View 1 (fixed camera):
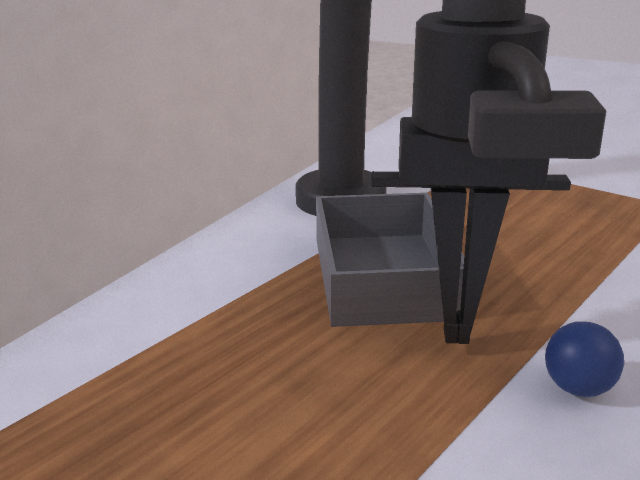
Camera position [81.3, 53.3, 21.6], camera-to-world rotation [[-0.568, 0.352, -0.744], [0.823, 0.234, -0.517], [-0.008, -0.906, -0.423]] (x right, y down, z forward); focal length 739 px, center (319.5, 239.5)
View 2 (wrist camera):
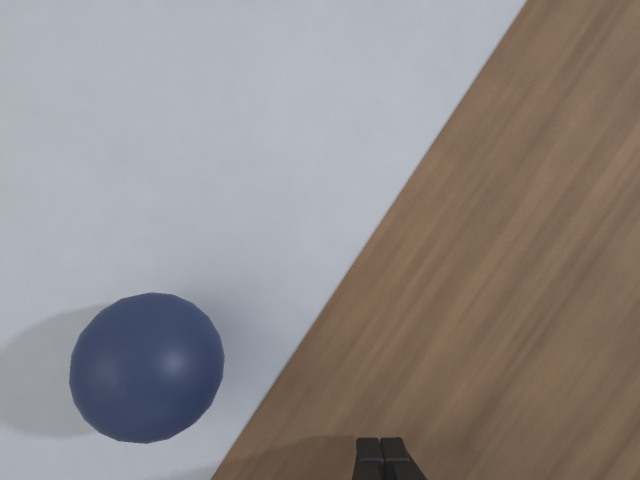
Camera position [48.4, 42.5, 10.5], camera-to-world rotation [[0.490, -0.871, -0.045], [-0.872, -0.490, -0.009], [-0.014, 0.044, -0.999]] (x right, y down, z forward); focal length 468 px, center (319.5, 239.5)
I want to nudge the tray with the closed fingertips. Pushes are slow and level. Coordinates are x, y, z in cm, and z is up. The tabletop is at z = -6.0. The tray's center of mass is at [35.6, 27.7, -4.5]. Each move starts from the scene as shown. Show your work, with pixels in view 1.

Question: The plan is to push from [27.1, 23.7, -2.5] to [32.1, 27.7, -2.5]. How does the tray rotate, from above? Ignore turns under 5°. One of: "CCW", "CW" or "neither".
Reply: Center of mass: [384, 259]
Path: [393, 192] to [406, 221]
Looking along the push, its line passes 2.1 cm left of the center of mass.
Pushing on the left turns it clockwise.
Answer: CW

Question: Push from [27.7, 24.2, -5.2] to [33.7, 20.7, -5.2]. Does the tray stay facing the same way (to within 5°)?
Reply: Center of mass: [384, 259]
Path: [393, 223] to [324, 238]
Looking along the push, its line passes 7.0 cm right of the center of mass.
Pushing on the right turns it counterclockwise.
Answer: No

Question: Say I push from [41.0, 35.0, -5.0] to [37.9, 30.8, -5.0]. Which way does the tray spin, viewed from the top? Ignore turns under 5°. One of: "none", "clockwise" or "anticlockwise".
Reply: Center of mass: [384, 259]
Path: [435, 321] to [404, 287]
The line of the push goes through the center of mass.
That leaves almost no lever to turn it.
Answer: none
